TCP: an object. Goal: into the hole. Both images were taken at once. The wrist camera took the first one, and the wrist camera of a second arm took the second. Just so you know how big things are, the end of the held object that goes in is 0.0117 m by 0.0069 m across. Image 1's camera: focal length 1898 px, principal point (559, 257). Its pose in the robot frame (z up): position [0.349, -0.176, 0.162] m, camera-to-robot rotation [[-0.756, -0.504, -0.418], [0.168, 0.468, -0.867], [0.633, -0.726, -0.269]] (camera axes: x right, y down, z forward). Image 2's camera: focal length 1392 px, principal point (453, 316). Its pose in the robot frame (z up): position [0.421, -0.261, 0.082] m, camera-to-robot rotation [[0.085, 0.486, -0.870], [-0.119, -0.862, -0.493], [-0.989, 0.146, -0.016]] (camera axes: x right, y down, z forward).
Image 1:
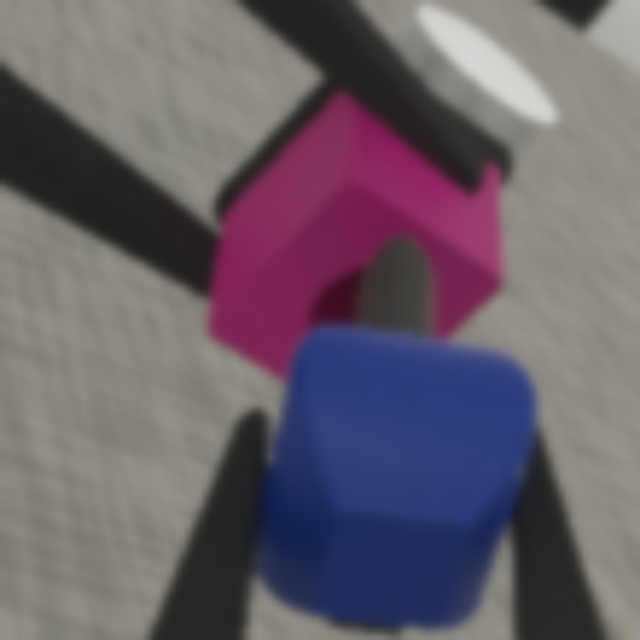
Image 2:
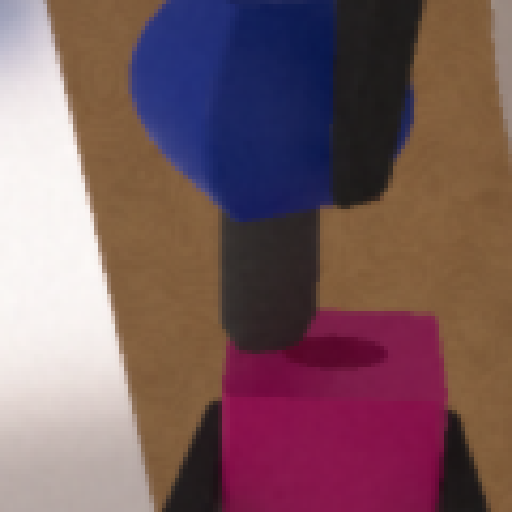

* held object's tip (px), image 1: (396, 269)
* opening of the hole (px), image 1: (353, 308)
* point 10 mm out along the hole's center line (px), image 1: (349, 372)
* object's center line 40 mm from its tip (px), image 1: (390, 568)
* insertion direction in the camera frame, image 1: [-0.04, -0.60, 0.80]
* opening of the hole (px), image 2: (335, 352)
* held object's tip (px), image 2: (269, 340)
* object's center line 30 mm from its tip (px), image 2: (271, 88)
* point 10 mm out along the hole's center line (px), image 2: (338, 275)
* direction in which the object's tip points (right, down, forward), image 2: [-0.07, 0.88, 0.47]
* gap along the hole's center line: 1.6 mm
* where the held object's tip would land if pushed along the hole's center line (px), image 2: (269, 352)
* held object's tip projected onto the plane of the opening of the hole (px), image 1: (396, 259)

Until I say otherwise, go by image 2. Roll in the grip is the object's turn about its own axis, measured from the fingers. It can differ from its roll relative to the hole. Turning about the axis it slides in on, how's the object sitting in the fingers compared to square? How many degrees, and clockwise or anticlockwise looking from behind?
9 degrees clockwise

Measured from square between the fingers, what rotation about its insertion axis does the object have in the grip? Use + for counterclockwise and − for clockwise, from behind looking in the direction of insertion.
-9°

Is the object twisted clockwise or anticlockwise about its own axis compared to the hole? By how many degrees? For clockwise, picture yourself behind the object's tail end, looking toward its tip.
anticlockwise, 28 deg

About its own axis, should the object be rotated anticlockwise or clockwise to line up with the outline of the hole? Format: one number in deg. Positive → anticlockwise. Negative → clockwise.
-28

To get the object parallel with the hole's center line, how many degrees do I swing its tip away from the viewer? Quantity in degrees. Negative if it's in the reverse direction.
+1
